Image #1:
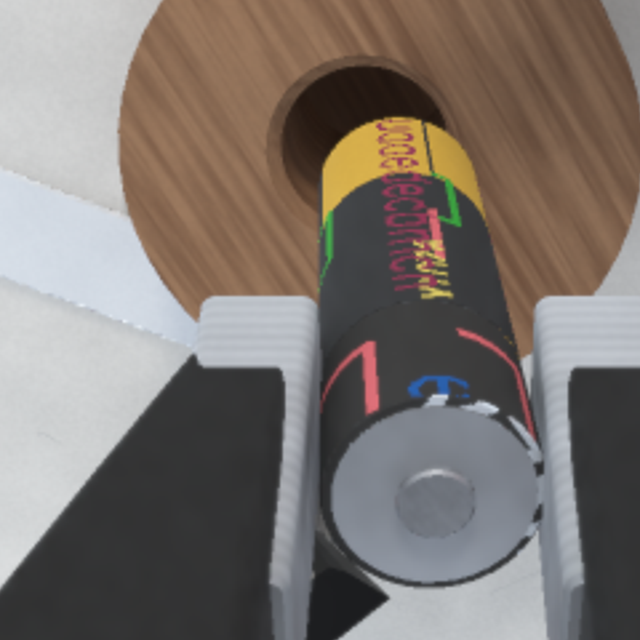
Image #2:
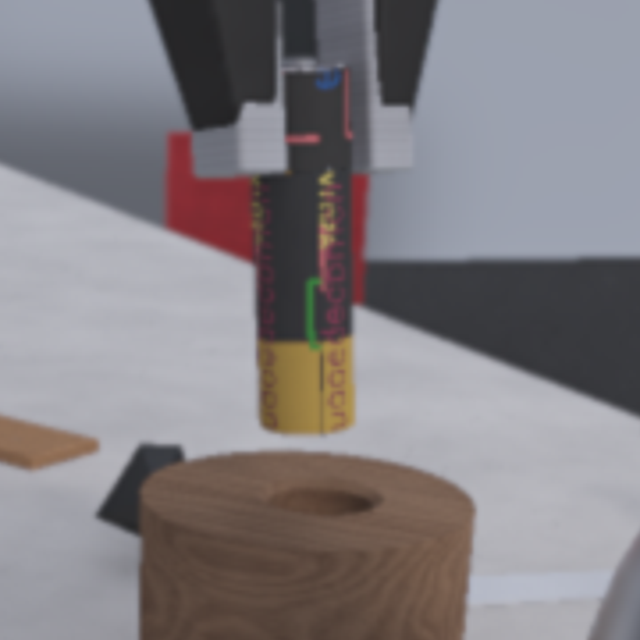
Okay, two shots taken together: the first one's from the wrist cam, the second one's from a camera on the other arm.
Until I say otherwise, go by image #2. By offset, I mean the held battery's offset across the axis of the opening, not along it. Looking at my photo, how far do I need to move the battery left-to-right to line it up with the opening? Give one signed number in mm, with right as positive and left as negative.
+3 mm

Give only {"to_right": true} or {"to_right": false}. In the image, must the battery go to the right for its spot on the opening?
{"to_right": true}

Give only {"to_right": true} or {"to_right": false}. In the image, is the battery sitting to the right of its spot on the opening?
{"to_right": false}

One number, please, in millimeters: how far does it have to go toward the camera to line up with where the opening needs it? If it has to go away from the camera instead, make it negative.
-3 mm

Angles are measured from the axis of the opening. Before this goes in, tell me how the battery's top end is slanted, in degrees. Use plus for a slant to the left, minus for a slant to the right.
+4°
